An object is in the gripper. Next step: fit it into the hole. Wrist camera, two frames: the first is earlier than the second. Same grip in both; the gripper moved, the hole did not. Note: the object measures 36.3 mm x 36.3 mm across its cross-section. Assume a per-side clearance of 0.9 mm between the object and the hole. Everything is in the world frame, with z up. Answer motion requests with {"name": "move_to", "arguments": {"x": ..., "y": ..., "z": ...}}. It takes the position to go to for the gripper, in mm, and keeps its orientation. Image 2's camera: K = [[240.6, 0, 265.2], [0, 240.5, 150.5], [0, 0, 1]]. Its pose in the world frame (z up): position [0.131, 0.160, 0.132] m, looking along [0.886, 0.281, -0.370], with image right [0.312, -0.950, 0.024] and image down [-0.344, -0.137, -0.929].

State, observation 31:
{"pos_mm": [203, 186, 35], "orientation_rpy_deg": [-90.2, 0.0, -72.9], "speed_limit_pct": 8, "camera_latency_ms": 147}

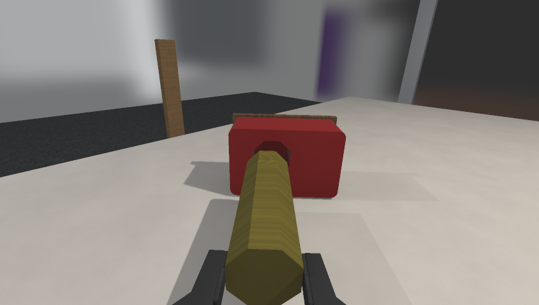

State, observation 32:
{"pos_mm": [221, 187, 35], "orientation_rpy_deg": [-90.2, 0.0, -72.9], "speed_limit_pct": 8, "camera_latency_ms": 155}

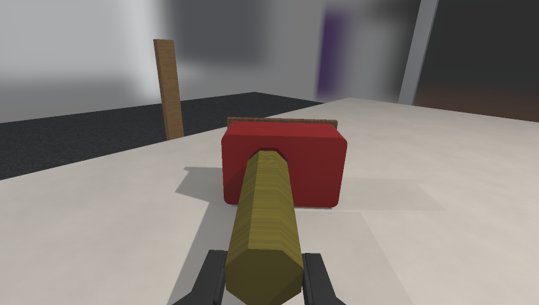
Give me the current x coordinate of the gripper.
221
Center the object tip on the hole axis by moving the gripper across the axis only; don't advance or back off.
{"name": "move_to", "arguments": {"x": 221, "y": 186, "z": 35}}
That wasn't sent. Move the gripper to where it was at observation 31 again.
{"name": "move_to", "arguments": {"x": 203, "y": 186, "z": 35}}
